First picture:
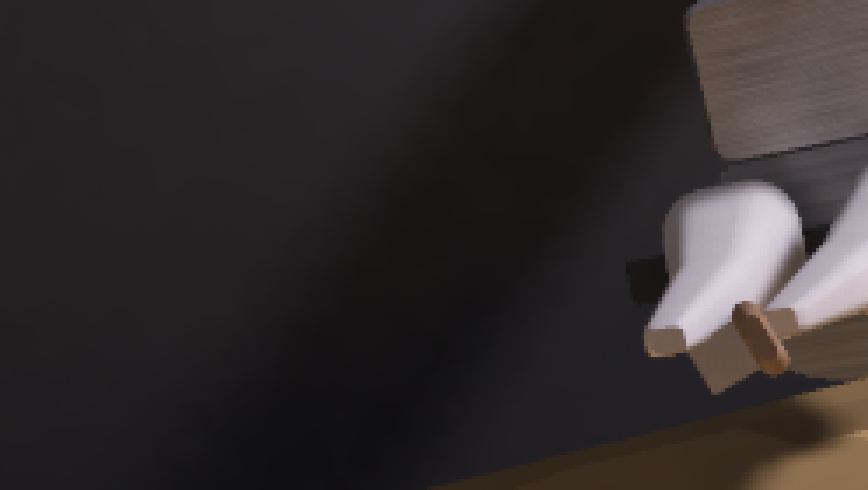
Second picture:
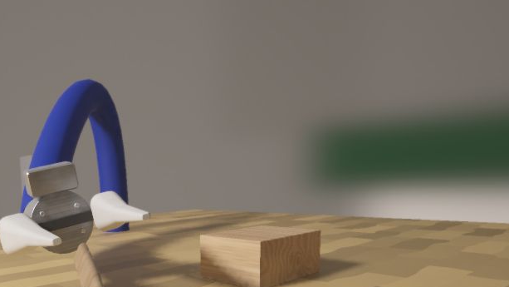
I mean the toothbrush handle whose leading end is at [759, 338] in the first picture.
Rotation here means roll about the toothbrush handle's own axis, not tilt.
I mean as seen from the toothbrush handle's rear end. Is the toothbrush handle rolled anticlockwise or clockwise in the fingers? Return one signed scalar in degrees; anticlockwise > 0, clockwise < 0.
-21

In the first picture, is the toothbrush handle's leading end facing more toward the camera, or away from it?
Toward

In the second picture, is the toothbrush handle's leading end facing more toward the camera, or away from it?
Away

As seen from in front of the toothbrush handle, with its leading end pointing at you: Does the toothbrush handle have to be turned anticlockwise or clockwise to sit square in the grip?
Clockwise
